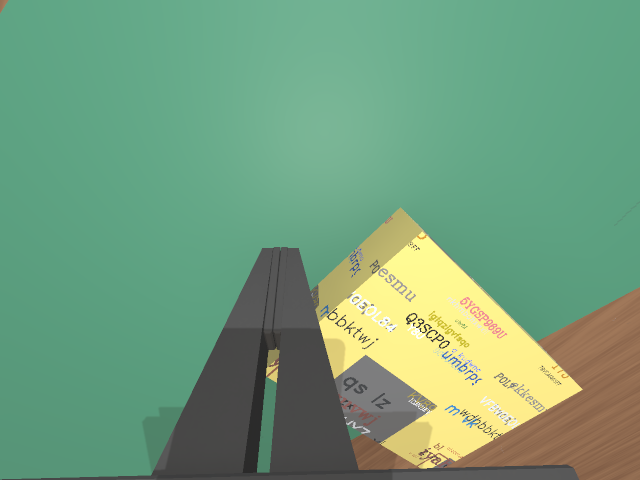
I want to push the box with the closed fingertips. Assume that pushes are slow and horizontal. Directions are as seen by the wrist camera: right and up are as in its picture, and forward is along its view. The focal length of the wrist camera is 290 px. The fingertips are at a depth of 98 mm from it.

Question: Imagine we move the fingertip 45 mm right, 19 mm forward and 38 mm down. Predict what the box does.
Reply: It slides along with almost no turn.
